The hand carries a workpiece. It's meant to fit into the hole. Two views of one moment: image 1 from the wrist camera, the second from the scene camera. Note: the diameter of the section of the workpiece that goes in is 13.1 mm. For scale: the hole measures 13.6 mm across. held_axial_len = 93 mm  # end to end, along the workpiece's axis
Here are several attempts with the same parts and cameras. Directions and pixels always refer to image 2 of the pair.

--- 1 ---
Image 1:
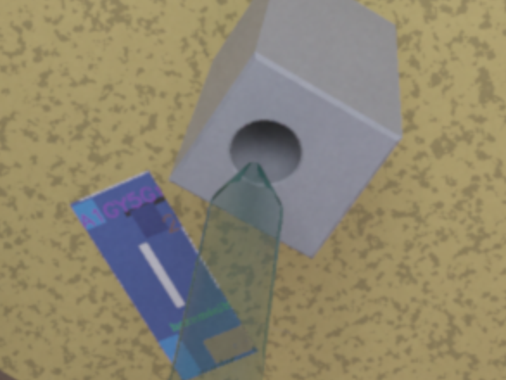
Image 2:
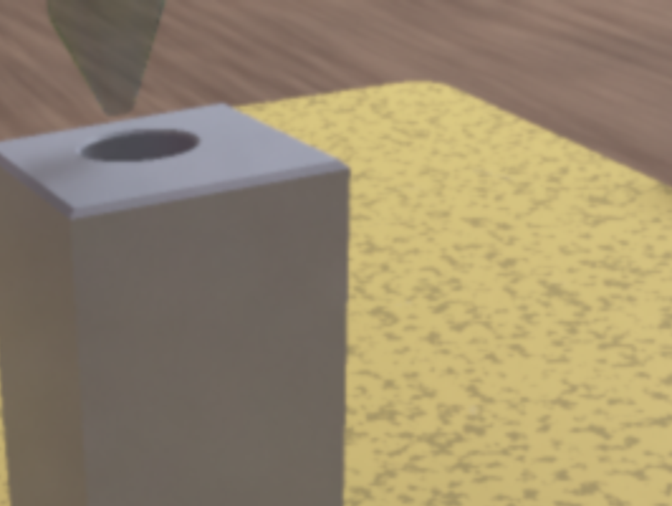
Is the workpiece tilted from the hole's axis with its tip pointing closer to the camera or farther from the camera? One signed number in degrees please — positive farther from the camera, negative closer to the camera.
+5
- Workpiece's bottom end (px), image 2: (119, 111)

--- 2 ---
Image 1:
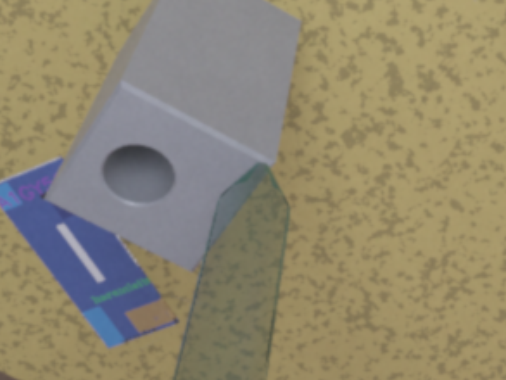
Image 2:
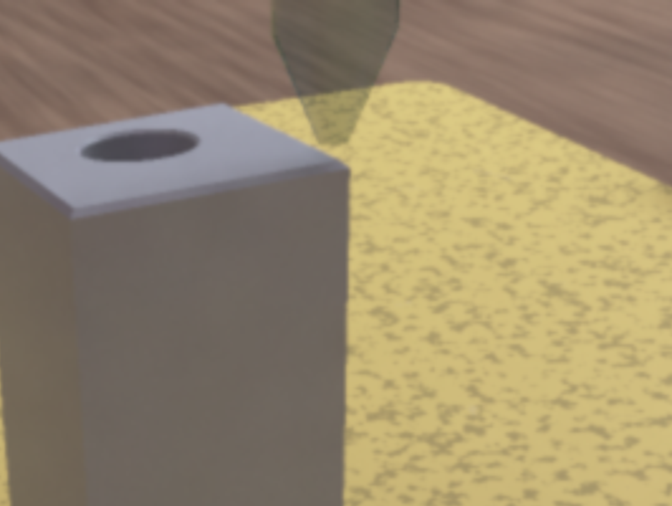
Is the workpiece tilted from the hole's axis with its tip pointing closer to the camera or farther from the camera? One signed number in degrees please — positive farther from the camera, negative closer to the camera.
0
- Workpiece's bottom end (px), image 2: (333, 141)

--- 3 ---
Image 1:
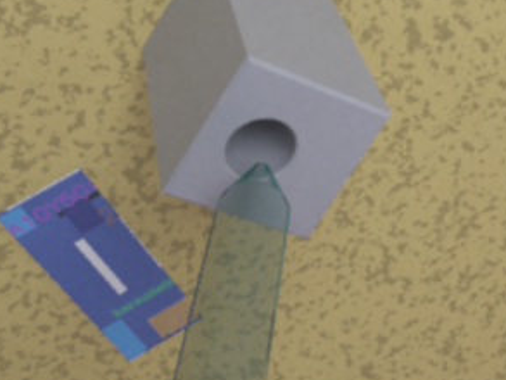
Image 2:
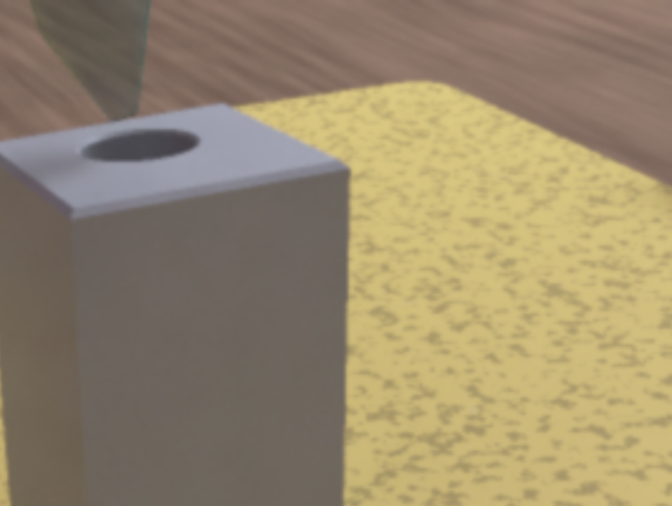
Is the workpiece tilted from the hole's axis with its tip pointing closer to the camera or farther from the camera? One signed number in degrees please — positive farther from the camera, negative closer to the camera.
-10
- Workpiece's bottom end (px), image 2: (124, 118)
